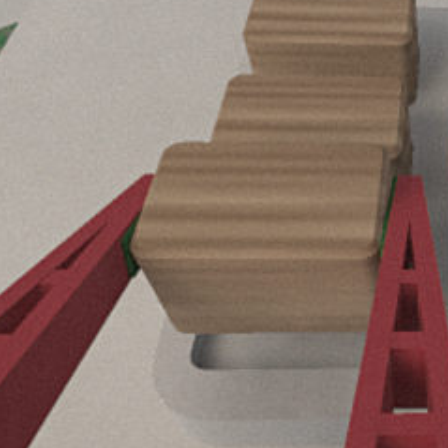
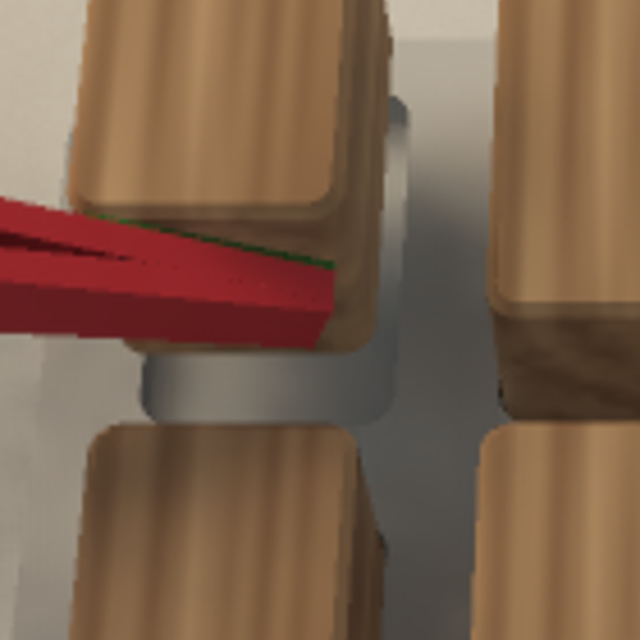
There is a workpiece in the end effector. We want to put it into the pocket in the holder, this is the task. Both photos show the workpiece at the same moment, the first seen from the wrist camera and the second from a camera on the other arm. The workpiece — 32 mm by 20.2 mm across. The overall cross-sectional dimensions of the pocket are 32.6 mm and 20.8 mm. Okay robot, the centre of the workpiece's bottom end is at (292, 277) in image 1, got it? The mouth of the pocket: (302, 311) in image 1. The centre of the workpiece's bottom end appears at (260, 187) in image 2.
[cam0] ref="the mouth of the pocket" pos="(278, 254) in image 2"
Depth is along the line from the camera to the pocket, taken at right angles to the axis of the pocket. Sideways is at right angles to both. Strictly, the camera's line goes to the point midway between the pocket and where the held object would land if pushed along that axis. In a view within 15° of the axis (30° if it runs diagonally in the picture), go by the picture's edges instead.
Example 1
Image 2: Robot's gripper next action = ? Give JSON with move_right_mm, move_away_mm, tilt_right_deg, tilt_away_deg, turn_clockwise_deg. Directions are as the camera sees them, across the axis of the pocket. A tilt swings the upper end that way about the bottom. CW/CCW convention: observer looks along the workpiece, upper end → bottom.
{"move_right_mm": 0.0, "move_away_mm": 0.0, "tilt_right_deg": 0, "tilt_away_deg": 0, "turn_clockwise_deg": 0}
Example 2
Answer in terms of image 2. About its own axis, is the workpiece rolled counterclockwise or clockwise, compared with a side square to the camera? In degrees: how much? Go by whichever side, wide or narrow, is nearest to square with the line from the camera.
Clockwise, 17°
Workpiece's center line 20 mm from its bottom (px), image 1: (267, 198)
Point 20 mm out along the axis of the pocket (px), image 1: (281, 241)
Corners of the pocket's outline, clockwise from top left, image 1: (215, 258), (404, 258), (396, 367), (186, 370)
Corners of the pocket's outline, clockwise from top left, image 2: (168, 91), (411, 91), (393, 425), (136, 425)
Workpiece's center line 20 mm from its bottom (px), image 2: (220, 40)
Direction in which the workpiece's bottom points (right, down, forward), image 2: [-0.01, 0.42, 0.91]
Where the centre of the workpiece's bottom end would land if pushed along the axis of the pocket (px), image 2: (278, 253)
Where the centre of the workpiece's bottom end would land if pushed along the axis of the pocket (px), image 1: (302, 311)
